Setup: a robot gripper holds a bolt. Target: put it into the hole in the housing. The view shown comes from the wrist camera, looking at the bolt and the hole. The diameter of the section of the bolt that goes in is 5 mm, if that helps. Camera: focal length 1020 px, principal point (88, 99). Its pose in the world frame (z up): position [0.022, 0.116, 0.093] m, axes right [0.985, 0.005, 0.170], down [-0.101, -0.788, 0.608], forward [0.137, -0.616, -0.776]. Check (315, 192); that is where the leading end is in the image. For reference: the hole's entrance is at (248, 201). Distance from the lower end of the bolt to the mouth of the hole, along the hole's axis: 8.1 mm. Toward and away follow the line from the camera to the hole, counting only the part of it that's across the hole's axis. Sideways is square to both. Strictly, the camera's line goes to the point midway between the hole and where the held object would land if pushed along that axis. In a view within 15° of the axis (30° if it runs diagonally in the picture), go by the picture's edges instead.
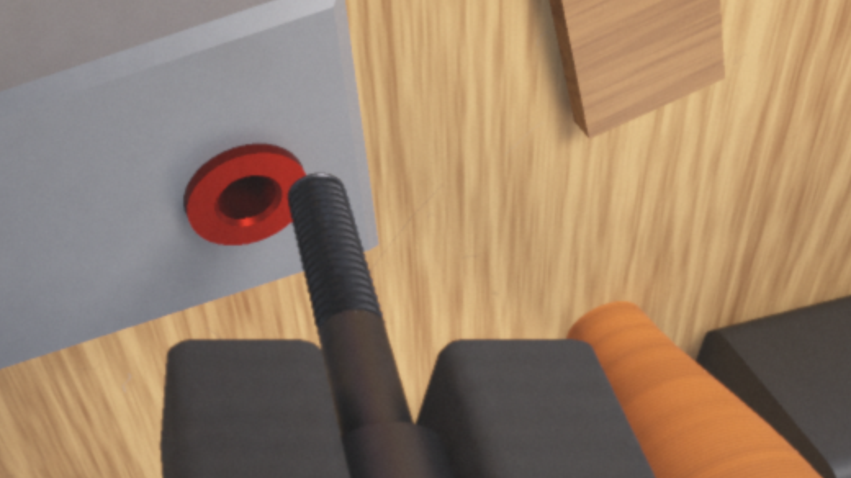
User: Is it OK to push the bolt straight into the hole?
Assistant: Not yet. Swing the bolt's rear end 8.8 deg right and 4.3 deg away from the camera, pivoting on its leading end. Move the bolt 5.7 mm left and 6.5 mm away from the camera. Then guide it straight in.

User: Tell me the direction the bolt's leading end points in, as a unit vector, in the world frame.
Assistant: [0.17, 0.00, -0.99]

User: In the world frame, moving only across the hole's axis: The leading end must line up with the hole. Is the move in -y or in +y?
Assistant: -y

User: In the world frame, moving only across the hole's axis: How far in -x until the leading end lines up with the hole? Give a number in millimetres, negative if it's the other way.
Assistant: 2.5

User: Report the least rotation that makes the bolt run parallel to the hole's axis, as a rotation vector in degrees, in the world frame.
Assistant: [0, 10, 0]
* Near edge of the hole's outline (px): (239, 182)
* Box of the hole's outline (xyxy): [219, 178, 277, 222]
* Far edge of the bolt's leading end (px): (323, 212)
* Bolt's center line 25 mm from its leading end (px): (384, 459)
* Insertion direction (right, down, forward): [-0.17, -0.61, 0.78]
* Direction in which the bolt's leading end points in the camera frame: [0.00, -0.61, 0.79]
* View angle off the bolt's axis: 44.5 deg
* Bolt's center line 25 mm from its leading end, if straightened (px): (448, 455)
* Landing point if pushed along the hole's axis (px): (284, 131)
